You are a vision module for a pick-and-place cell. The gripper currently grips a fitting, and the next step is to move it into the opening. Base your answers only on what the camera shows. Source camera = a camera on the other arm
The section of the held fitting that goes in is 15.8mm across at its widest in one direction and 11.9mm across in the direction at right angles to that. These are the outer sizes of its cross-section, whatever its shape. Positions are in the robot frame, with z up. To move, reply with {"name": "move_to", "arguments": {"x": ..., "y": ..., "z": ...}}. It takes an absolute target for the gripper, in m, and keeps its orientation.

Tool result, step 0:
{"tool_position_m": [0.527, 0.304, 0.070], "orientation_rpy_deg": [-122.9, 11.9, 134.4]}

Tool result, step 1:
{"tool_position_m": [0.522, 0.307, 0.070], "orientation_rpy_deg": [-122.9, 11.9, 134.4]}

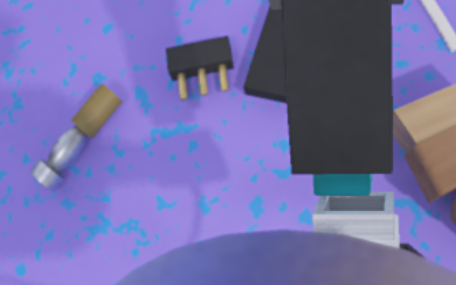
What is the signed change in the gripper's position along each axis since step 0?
[-0.005, 0.003, 0.000]
